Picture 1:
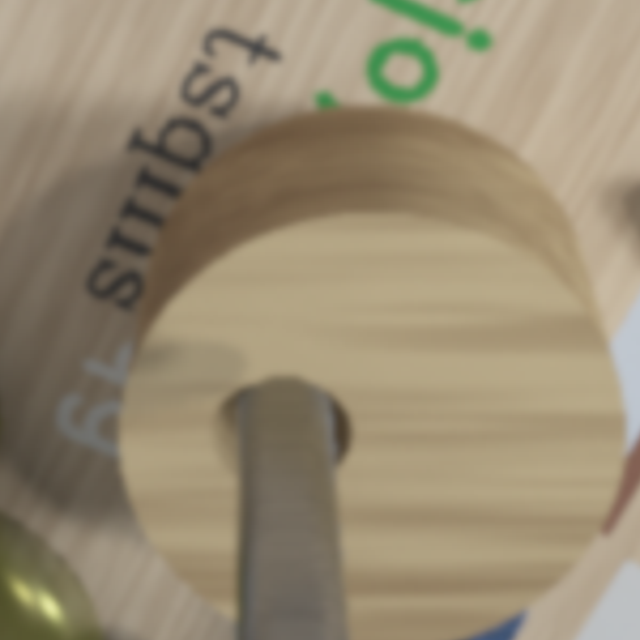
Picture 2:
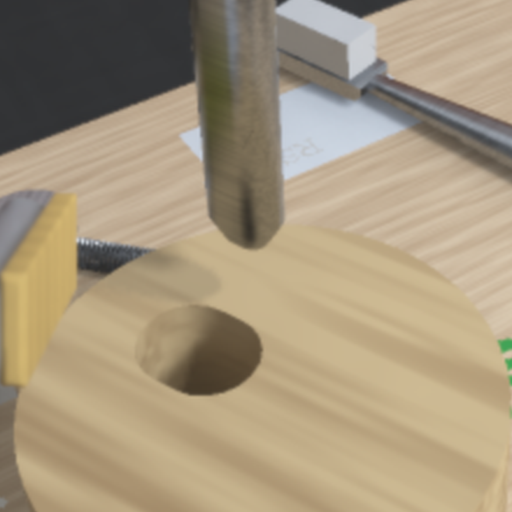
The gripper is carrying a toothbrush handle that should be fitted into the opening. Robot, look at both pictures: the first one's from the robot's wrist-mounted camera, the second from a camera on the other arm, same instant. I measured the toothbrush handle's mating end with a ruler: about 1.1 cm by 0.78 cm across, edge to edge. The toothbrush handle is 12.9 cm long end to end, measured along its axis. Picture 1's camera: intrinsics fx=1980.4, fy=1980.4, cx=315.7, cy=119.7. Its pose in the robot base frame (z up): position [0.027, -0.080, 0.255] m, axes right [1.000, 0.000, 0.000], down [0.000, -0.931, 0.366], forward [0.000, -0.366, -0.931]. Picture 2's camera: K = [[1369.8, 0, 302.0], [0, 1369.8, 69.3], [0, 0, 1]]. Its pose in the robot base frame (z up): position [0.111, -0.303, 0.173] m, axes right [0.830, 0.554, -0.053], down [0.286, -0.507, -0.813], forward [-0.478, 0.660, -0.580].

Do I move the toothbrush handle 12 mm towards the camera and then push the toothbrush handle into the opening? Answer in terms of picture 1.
No. That move goes the wrong way. Shift the toothbrush handle 12 mm away from the camera. Then push it straight in.
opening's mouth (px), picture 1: (281, 434)
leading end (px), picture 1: (283, 392)
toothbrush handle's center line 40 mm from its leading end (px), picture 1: (290, 591)
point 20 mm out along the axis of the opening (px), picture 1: (278, 522)
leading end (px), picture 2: (247, 235)
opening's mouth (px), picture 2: (198, 348)
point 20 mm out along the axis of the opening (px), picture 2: (182, 238)
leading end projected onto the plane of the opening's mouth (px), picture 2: (253, 294)
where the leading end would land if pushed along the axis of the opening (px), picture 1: (285, 348)
